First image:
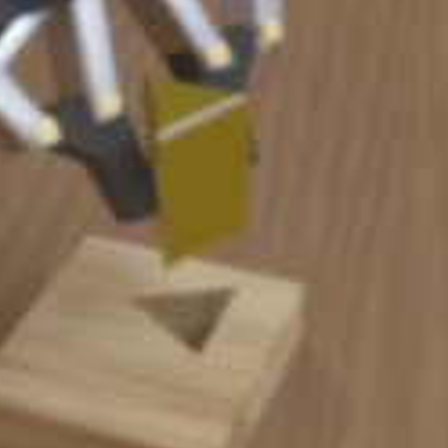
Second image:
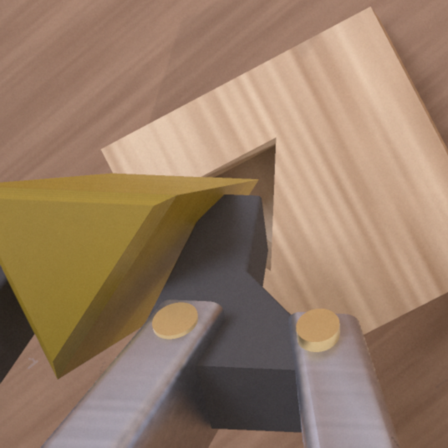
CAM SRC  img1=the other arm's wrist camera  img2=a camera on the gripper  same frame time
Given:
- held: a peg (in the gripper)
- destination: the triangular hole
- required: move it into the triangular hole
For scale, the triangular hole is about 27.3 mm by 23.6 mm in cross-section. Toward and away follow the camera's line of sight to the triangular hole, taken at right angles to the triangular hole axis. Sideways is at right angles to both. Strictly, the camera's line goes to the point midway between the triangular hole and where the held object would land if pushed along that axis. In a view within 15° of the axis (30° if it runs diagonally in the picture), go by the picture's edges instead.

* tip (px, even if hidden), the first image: (188, 235)
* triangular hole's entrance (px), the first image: (188, 312)
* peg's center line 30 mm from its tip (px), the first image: (183, 127)
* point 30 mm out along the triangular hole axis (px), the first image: (184, 211)
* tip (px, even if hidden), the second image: (186, 217)
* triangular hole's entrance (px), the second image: (235, 202)
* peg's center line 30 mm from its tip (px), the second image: (92, 245)
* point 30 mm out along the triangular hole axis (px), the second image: (170, 227)
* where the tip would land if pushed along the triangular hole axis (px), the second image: (233, 200)
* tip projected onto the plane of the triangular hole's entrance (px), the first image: (191, 313)

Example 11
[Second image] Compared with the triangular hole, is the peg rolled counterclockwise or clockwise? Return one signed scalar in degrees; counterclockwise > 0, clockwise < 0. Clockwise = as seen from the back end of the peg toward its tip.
-30

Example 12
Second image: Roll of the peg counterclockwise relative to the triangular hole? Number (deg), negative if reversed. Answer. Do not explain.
-30

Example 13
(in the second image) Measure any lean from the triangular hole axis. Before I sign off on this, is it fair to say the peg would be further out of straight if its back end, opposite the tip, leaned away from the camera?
No

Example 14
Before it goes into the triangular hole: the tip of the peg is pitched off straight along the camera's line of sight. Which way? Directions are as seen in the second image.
Away from the lens

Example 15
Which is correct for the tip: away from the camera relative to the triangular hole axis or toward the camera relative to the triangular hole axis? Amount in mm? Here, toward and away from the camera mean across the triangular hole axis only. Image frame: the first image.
0 mm
